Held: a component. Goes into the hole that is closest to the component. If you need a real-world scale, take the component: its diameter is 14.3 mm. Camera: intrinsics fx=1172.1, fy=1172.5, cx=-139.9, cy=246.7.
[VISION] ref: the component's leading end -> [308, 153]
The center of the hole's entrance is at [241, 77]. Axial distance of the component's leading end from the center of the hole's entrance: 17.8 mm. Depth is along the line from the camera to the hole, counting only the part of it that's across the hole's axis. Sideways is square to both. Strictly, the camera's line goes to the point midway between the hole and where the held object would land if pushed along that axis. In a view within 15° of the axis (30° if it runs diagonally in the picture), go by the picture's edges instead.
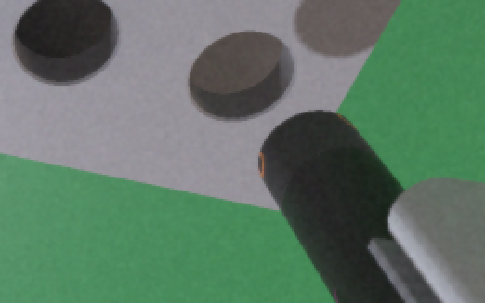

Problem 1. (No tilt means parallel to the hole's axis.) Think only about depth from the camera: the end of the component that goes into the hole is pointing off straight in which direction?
Away from the camera
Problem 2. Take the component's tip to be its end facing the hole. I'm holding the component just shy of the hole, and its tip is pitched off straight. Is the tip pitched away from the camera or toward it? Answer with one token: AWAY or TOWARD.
AWAY
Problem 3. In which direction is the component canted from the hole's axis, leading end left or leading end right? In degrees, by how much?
6.0° left
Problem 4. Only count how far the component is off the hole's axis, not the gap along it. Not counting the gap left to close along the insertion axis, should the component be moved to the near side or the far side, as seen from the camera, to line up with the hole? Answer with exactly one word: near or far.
near
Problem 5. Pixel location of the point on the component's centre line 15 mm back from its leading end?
[344, 207]
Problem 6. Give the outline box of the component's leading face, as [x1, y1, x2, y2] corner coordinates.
[257, 108, 359, 197]
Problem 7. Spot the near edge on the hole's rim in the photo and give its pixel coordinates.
[225, 37]
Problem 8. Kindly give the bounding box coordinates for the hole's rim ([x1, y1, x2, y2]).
[189, 32, 294, 119]
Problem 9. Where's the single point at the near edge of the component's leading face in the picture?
[291, 114]
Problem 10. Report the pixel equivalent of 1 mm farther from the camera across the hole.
5.3
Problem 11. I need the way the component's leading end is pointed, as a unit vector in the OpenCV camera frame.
[0.00, -0.54, 0.84]
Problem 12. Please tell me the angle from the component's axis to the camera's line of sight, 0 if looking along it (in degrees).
34.3
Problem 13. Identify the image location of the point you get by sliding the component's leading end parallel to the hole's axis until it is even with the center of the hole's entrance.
[279, 86]
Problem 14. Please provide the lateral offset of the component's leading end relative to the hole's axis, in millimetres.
6.3
